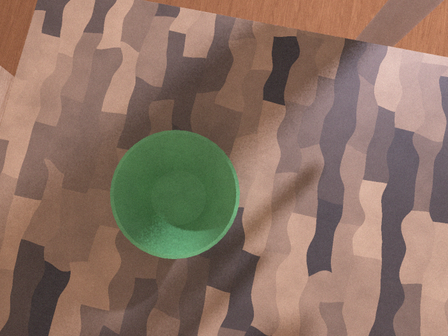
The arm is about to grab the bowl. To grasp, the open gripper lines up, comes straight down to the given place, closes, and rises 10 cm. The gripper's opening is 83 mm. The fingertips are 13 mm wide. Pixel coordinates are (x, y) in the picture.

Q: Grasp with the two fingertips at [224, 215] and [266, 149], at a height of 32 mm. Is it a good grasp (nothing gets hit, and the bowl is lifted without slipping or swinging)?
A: No
